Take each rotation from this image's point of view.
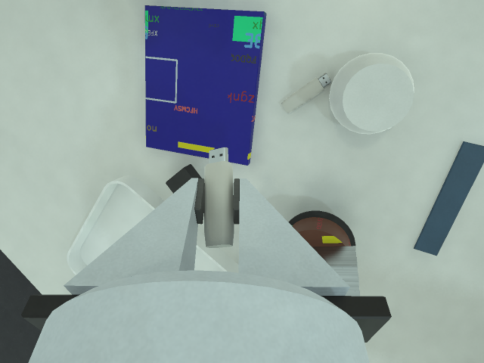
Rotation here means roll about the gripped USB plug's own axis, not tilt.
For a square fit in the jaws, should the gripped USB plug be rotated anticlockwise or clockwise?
Clockwise
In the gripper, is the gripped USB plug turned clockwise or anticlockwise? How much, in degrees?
23 degrees anticlockwise
